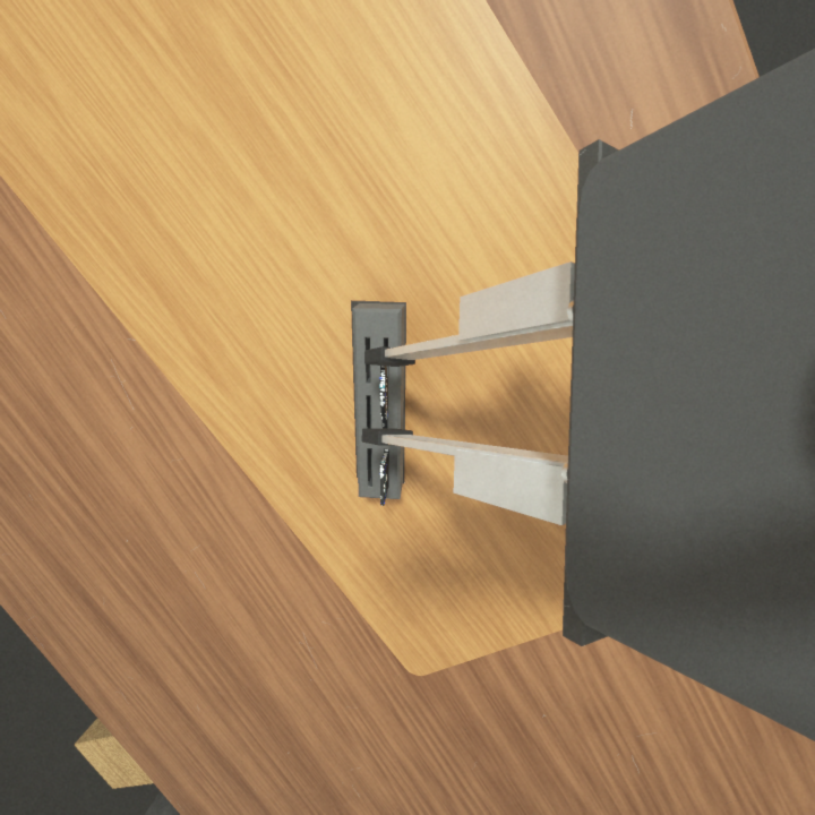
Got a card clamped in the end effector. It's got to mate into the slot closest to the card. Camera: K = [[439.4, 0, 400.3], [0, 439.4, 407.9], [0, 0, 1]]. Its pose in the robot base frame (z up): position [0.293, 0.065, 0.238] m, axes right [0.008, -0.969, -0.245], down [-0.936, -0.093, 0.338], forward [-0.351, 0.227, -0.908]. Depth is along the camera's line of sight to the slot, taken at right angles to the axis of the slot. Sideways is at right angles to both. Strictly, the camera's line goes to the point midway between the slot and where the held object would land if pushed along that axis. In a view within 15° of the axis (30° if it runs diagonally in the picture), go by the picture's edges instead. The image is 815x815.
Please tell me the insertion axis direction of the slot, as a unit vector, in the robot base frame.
[0.00, 0.16, -0.99]

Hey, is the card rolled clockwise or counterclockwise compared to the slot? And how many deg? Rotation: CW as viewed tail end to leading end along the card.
Counterclockwise, 1°

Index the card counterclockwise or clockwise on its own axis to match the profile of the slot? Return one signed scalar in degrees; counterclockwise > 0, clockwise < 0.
-1
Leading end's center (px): (384, 368)
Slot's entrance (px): (386, 361)

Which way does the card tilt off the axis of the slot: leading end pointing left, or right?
Left

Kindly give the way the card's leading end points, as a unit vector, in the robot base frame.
[0.40, 0.24, -0.88]

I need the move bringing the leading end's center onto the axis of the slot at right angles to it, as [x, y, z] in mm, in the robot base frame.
[0.0, 1.0, 0.2]
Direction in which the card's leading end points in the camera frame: [-0.01, -0.70, 0.72]

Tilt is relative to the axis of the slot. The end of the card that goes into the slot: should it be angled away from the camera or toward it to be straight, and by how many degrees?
Away from the camera, 20°

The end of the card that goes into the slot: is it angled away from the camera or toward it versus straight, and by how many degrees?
Toward the camera, 20°
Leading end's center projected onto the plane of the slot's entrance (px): (387, 361)
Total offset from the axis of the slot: 1.0 mm
